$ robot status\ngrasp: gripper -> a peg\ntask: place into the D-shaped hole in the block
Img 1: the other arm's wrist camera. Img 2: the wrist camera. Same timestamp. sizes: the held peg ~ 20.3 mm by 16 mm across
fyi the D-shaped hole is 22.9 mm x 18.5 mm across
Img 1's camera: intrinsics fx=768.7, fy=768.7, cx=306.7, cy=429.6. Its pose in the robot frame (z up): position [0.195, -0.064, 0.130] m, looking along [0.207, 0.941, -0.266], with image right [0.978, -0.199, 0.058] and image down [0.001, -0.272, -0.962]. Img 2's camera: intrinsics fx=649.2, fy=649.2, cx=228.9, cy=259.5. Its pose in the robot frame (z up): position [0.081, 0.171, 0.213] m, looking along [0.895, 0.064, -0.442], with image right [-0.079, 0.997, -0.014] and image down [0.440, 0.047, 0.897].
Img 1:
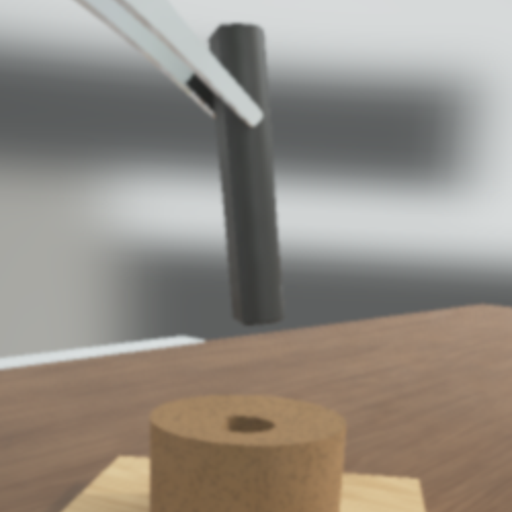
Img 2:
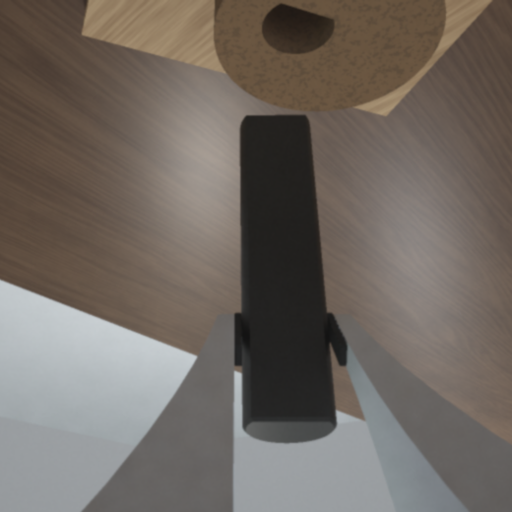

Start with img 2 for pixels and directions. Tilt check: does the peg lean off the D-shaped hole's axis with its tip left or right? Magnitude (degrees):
left, 1°

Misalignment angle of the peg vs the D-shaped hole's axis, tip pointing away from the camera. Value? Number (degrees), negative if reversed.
7

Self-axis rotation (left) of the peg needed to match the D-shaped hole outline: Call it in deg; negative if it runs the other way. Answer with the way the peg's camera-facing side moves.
-21

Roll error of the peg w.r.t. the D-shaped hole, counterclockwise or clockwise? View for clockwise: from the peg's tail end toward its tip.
counterclockwise

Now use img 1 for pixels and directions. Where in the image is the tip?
(254, 320)

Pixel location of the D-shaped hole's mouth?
(243, 424)

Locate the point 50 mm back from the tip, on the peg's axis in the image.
(241, 165)

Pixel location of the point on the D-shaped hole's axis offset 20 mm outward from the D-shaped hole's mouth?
(245, 369)

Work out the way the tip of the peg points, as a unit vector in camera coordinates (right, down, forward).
[0.06, 0.96, 0.29]

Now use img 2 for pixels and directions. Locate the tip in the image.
(274, 127)

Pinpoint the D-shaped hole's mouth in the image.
(298, 27)

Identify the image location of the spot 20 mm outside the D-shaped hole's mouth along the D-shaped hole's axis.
(300, 76)

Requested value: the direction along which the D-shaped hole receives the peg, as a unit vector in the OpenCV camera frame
[0.01, -0.90, 0.44]

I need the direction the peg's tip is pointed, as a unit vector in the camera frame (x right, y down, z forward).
[0.00, -0.84, 0.55]

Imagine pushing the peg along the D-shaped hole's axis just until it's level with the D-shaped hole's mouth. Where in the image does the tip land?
(272, 29)

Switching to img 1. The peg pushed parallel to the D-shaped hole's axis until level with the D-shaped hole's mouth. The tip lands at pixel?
(250, 430)

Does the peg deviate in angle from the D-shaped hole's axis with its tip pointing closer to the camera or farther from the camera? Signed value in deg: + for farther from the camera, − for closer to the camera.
1

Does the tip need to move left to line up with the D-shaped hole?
yes

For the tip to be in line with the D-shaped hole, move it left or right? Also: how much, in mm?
left, 2 mm

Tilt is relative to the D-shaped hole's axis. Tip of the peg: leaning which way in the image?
Right

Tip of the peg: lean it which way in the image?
Left
